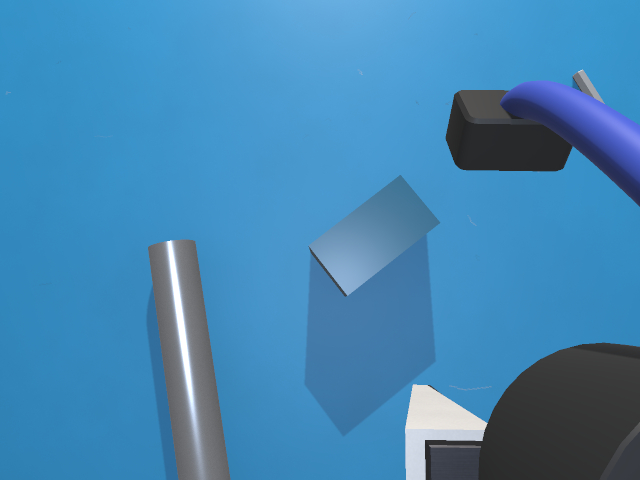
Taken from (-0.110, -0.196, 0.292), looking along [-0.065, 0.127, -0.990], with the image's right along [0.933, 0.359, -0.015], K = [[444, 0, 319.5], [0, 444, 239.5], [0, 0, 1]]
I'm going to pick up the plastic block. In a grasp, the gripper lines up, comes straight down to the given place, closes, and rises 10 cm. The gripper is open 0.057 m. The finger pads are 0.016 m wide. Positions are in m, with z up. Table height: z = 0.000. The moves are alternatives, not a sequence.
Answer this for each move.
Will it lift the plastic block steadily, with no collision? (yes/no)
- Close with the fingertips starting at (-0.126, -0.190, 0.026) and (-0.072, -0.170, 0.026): no
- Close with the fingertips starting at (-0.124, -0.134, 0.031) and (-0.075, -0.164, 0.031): yes
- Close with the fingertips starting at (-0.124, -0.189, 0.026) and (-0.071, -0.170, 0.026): no
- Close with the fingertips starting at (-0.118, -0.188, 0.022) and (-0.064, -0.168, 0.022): no
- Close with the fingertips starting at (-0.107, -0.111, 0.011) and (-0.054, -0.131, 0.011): yes
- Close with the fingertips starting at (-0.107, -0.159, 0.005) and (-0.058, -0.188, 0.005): no
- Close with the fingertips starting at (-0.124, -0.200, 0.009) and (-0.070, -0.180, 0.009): no
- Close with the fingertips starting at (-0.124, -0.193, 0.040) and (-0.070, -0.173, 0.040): no
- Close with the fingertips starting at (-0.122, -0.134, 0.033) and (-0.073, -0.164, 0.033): yes
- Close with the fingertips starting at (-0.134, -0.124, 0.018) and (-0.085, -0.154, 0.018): no
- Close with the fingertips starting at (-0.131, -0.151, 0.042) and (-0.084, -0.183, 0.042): no
